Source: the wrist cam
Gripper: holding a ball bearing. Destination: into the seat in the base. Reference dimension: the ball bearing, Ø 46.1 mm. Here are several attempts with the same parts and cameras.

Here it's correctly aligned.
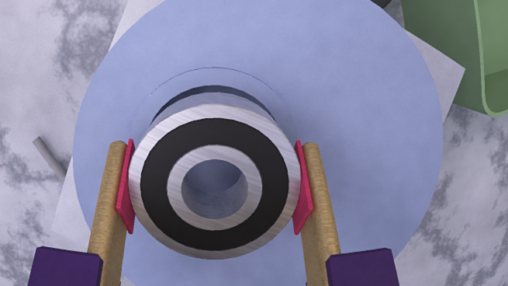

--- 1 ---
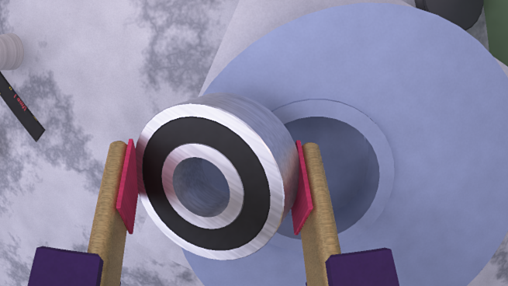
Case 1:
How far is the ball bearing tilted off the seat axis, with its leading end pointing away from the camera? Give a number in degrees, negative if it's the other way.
-1

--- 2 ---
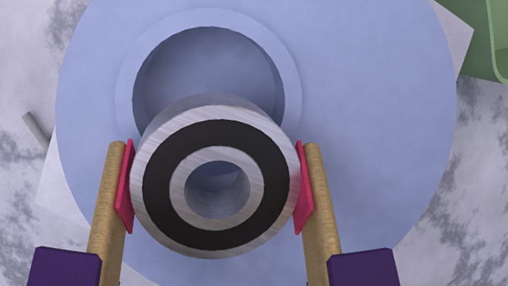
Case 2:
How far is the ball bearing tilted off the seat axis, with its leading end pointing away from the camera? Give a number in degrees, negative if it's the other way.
-1

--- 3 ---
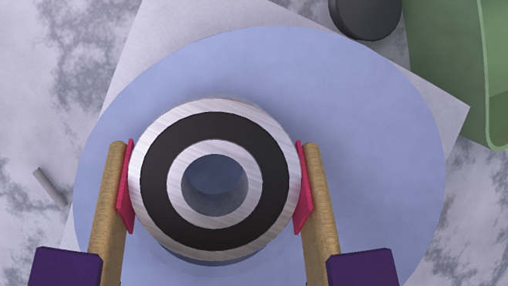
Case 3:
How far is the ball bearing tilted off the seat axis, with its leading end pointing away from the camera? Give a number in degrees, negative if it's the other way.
5
